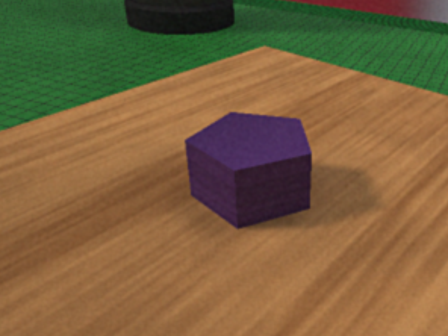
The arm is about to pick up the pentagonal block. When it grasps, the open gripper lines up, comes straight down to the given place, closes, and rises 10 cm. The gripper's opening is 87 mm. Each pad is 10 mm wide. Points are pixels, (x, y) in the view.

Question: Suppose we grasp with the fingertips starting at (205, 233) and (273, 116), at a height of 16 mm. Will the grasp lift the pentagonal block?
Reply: Yes
